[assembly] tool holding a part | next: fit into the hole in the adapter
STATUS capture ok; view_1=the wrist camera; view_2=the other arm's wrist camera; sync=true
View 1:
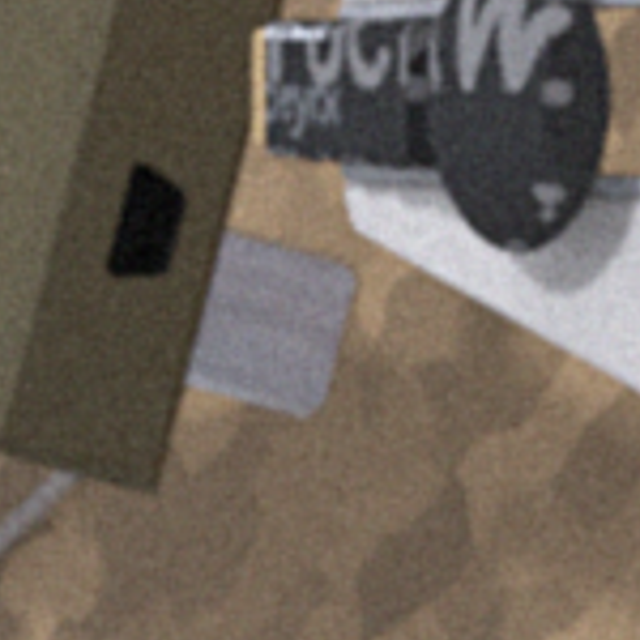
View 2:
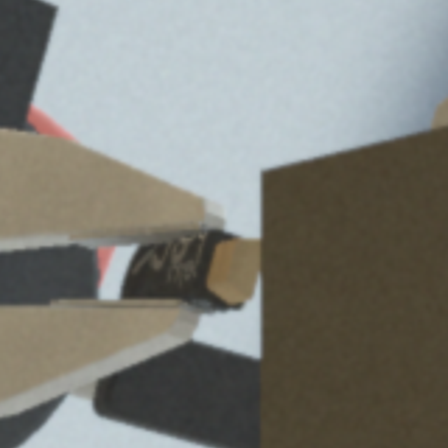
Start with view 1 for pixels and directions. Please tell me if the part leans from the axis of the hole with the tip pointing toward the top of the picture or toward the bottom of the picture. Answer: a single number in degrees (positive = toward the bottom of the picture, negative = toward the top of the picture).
-1
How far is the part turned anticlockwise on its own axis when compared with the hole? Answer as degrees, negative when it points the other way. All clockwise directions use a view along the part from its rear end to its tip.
16
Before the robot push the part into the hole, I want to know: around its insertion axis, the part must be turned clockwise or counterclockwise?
Clockwise
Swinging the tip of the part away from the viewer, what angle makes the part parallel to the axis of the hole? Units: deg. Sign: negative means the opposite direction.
-3
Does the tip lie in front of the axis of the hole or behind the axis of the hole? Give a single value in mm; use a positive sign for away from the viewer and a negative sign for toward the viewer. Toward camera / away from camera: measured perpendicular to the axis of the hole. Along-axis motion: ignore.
4
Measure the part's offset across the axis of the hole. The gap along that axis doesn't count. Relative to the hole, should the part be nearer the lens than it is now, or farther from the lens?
Nearer
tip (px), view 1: (280, 87)
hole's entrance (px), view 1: (149, 225)
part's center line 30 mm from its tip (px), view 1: (490, 95)
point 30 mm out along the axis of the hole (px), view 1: (341, 251)
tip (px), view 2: (245, 265)
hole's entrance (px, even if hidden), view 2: (307, 357)
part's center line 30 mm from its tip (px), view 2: (159, 284)
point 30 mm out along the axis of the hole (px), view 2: (197, 356)
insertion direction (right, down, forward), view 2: [0.33, 0.00, -0.94]
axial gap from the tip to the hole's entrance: 12 mm
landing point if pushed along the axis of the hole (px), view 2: (293, 259)
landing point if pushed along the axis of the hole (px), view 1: (207, 87)
